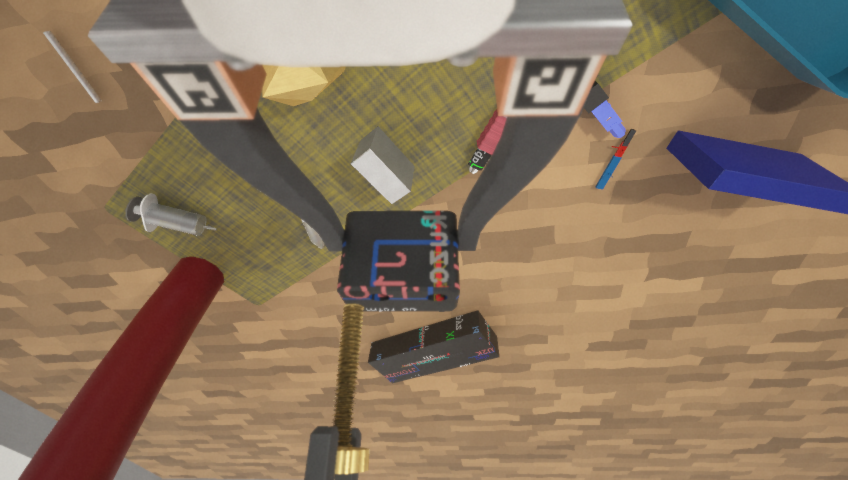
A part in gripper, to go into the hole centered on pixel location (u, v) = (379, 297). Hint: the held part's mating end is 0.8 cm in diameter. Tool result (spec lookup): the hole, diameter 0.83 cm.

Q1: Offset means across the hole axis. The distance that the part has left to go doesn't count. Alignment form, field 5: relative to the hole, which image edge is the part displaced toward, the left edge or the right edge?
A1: Left edge

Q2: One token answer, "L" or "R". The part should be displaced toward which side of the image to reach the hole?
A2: R

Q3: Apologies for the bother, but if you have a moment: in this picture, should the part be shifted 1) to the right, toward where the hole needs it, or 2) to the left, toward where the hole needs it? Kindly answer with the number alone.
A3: 1

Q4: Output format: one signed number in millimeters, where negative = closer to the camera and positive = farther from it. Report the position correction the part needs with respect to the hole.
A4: -4

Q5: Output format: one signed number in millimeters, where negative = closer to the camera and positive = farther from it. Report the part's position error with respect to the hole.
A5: 4

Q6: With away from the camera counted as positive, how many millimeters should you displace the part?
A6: -4 mm
